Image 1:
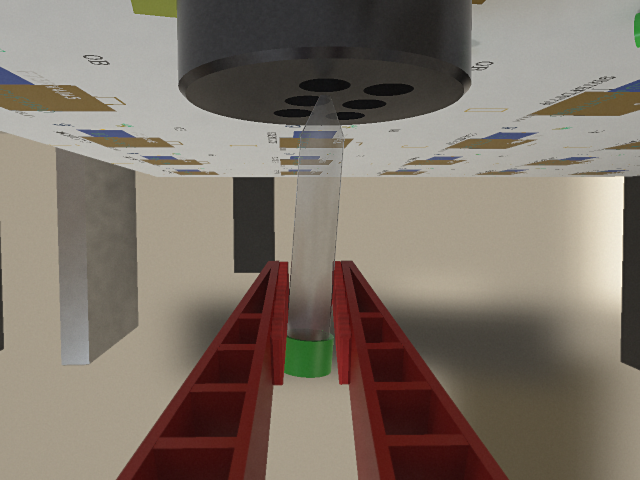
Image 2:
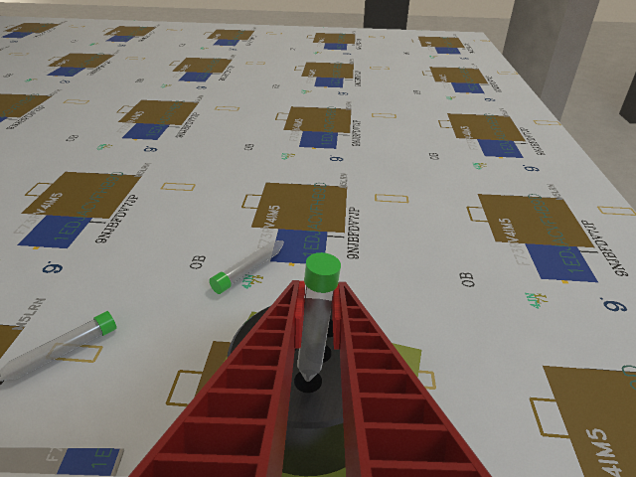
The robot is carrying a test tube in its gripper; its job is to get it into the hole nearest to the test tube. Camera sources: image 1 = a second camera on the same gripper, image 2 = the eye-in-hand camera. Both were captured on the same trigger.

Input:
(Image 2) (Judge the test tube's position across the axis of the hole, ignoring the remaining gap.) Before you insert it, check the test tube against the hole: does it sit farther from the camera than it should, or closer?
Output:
Closer
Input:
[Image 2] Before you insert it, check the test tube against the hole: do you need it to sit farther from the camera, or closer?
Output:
Farther
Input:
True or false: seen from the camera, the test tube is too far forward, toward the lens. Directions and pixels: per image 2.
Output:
True
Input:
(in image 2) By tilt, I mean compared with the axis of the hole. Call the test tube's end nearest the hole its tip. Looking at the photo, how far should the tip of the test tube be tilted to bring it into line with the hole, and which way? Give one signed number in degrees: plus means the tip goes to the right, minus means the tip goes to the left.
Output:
4.6°
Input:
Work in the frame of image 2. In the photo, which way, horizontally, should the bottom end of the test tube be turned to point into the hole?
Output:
Right
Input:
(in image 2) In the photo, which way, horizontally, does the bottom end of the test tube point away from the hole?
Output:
Left
